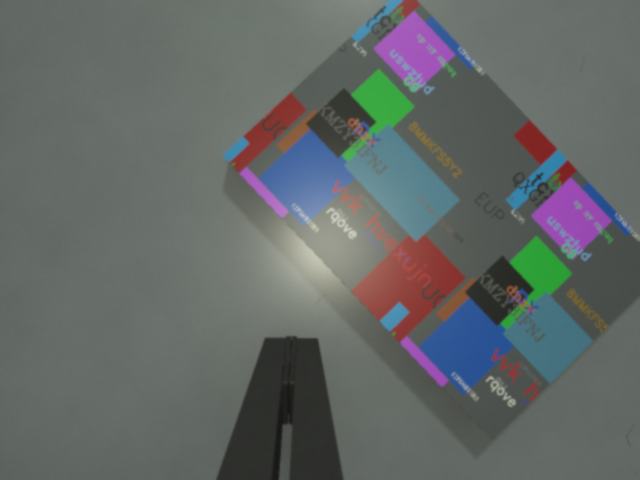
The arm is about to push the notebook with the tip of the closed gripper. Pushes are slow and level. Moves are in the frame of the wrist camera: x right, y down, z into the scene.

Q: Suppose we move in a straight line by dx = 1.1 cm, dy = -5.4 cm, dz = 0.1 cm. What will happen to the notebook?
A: It slides, and turns clockwise by about 20° (seen from above).
